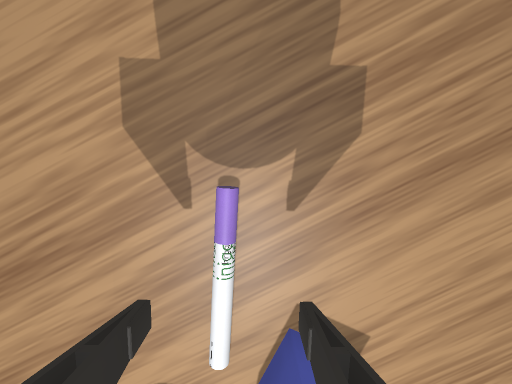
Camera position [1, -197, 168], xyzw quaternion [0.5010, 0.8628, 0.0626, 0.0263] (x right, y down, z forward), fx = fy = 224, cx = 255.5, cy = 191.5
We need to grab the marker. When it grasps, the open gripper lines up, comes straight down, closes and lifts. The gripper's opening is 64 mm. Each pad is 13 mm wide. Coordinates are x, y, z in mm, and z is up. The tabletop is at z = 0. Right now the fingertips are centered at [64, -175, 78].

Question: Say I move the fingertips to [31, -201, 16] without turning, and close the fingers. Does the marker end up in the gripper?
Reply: No.
